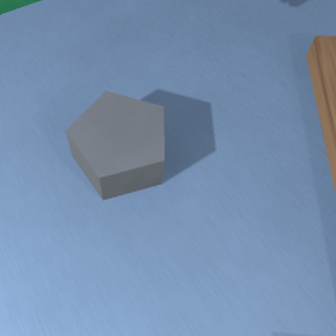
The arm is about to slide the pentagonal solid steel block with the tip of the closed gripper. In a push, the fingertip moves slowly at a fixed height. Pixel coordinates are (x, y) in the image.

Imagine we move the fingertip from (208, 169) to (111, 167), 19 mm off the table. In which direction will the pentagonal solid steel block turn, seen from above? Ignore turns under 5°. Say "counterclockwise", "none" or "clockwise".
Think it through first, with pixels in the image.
In the image, it goes mostly left.
The center of mass is at (120, 144).
The push's line passes below the center of mass.
Pushing left, below the center of mass, turns it clockwise.
Answer: clockwise
